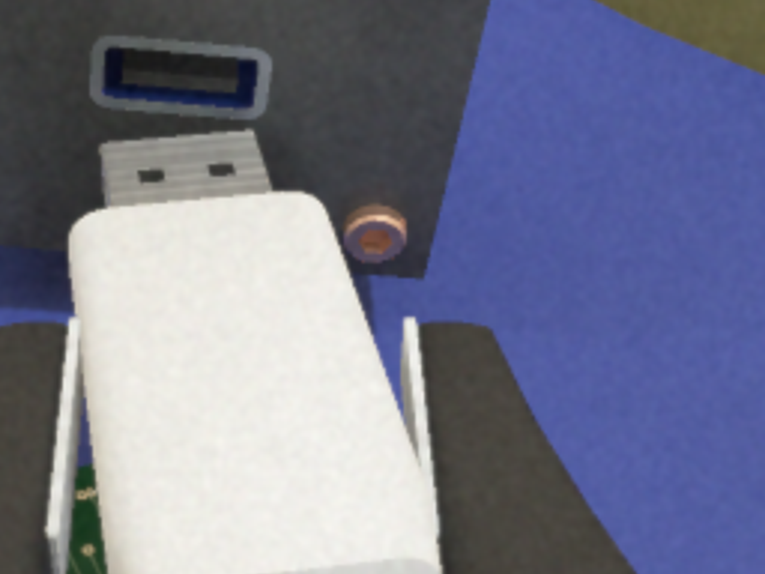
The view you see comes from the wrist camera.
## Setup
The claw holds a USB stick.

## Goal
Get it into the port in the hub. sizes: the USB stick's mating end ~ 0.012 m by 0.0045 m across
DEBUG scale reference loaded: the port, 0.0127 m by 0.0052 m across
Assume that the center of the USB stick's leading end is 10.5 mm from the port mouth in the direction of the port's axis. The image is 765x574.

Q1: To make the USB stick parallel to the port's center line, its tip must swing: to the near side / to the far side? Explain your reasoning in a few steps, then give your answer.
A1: If it were straight, the USB stick would be seen about 38° from end-on
It's seen about 31° from end-on
Its rear end leans 38 - 31 = 7° to the near side, so its tip points to the far side
=> near side
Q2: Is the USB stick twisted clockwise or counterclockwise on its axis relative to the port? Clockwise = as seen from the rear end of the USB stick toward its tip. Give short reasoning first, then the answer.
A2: Across its tip, its midline runs from (101, 166) to (253, 153)
Matched to the port, that would run from (101, 159) to (253, 160)
So it's rolled about 6° counterclockwise
=> counterclockwise
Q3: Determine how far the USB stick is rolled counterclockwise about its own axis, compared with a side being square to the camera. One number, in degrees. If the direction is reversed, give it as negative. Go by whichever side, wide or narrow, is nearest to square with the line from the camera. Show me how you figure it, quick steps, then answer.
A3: Across its tip, its midline runs from (101, 166) to (253, 153)
Square to the camera, that would run from (103, 177) to (252, 141)
So it's rolled about 10° clockwise
=> -10
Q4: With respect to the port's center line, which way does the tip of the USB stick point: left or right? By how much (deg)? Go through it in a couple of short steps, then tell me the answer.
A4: Tip at (178, 159)
30 mm back along its center line: (236, 399)
If it were straight, that would be at (165, 446)
The difference has a component of 67.9 px right
At about 15.57 px/mm, that's 67.9 / 15.57 = 4.4 mm
Its rear end leans asin(4.4 / 30) = 8° that way, so its tip points left
=> left, 8 degrees
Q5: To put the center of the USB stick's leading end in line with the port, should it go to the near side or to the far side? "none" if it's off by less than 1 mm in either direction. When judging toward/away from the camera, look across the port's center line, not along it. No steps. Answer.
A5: none
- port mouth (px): (180, 78)
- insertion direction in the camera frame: [0.00, -0.65, 0.76]
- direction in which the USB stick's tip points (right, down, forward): [-0.15, -0.54, 0.83]
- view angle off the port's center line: 35 degrees
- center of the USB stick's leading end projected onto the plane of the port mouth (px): (181, 81)
